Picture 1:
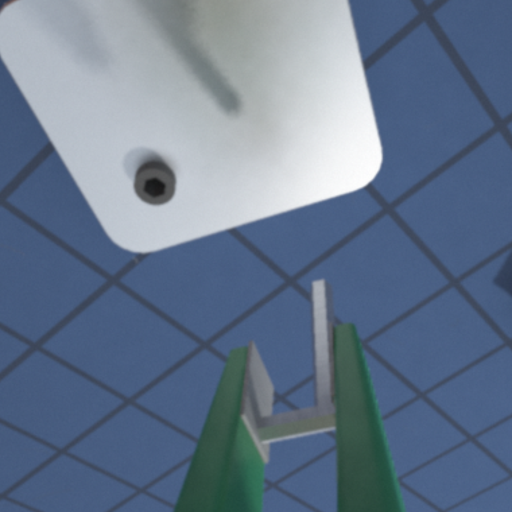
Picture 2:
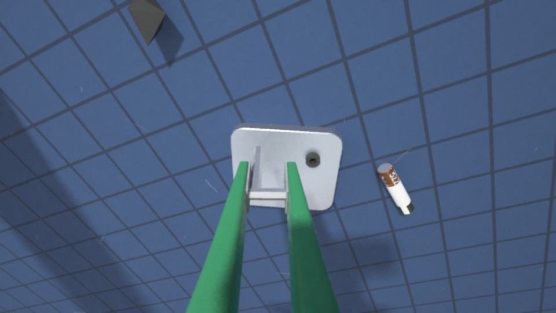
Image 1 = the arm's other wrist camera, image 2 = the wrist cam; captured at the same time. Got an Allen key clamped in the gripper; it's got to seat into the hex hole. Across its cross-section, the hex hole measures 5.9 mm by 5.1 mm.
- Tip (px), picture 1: (320, 287)
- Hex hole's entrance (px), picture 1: (154, 187)
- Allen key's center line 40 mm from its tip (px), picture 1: (328, 421)
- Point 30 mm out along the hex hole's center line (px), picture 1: (144, 258)
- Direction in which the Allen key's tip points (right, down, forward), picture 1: [-0.03, -0.68, 0.73]
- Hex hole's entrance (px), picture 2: (312, 161)
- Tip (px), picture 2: (258, 149)
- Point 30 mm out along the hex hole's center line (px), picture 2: (314, 189)
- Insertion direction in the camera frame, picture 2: [0.08, -0.53, 0.84]
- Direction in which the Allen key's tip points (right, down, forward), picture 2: [-0.01, -0.53, 0.85]
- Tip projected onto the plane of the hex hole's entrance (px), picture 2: (264, 127)
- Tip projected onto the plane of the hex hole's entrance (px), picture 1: (308, 224)
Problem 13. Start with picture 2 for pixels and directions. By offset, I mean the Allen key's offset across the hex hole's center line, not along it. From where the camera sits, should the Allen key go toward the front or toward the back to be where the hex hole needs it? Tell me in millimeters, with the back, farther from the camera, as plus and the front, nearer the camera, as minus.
+22.4 mm
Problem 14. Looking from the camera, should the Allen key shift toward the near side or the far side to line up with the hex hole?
Far side
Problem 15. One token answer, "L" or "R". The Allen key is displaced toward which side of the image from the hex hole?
L
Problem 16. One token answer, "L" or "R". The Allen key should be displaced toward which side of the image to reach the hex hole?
R
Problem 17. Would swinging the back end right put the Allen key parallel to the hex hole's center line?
No
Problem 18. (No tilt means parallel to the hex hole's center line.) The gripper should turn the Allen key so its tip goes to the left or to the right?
So the tip goes to the right.
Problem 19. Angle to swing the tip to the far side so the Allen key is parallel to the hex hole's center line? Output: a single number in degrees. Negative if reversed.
0
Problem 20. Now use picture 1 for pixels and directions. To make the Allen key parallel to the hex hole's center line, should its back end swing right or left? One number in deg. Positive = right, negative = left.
5
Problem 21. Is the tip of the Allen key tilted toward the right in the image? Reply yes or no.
yes
